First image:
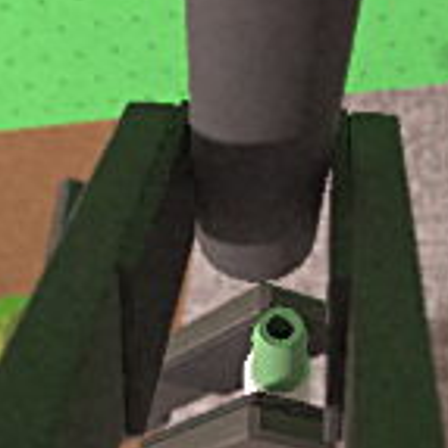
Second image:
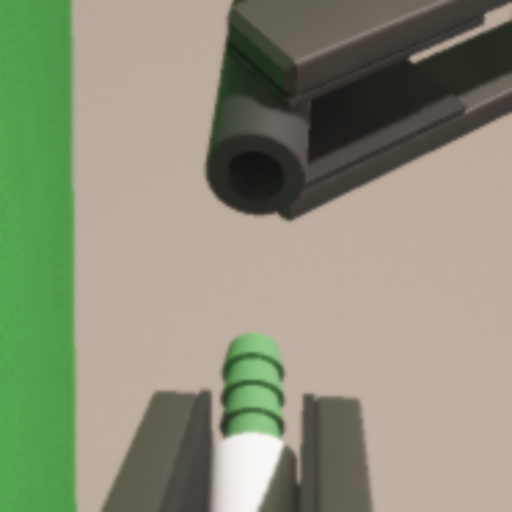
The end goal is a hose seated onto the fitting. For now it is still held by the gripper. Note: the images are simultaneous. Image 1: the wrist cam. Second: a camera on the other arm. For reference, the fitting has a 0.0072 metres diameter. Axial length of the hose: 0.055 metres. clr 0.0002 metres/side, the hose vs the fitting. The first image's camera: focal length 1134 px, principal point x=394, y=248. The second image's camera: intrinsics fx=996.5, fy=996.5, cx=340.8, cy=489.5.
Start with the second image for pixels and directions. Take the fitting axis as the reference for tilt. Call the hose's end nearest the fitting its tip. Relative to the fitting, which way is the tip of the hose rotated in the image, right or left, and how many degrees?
Left, 3.7 degrees

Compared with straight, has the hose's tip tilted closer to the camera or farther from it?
Closer to the camera.

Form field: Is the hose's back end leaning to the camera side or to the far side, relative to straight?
The back end leans 2.5° to the far side.

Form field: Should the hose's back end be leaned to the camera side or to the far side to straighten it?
The back end should be leaned 2.5° to the camera side.

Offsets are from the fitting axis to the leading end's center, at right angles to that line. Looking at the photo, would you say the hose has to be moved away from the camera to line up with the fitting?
Yes

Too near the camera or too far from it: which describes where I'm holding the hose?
Too near the camera.

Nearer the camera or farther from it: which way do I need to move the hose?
Farther from it.
